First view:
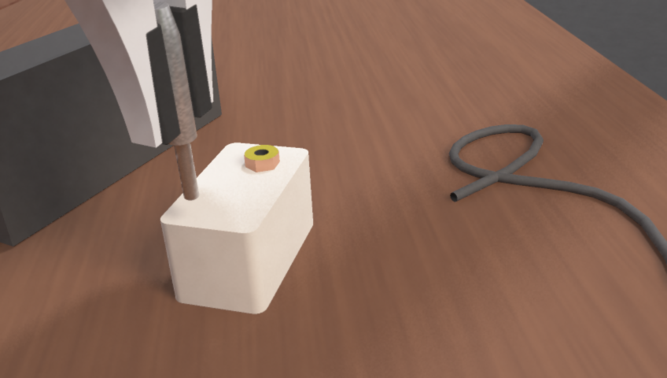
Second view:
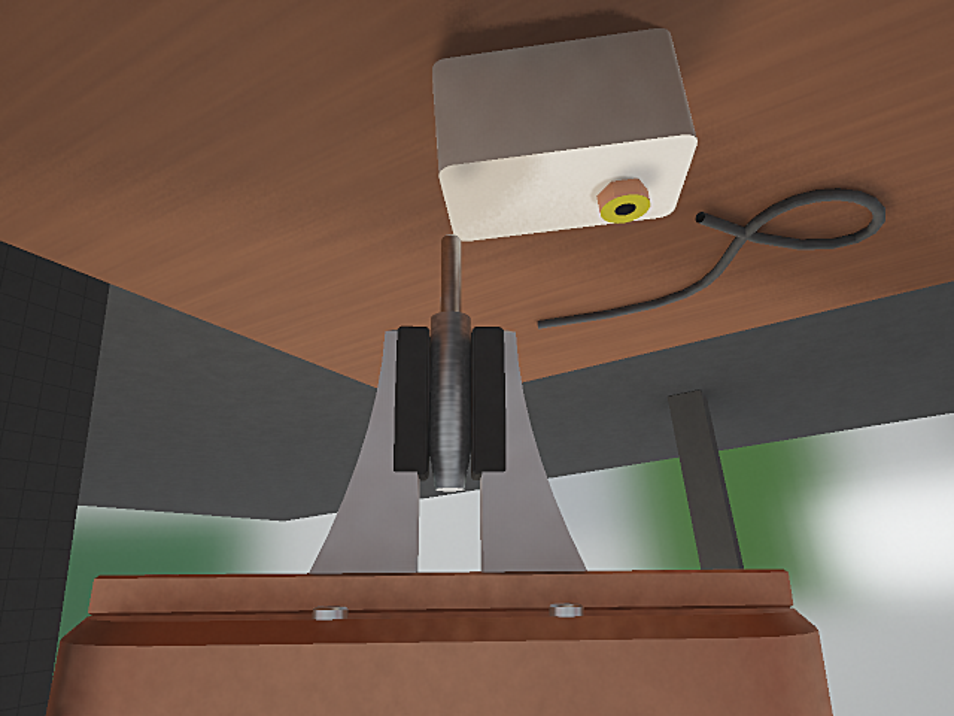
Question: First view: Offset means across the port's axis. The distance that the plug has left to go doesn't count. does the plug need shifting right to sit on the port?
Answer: yes
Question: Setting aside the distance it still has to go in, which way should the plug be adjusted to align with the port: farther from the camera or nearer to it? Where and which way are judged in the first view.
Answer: Farther
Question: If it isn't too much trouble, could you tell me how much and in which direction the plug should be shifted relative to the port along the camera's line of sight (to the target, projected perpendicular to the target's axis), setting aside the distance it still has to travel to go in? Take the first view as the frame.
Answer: 31 mm away from the camera
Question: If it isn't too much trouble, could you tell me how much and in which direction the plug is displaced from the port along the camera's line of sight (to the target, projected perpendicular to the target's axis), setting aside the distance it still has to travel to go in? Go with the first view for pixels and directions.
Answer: 31 mm toward the camera
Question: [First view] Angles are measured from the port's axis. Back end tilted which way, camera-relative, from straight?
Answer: Toward the camera.
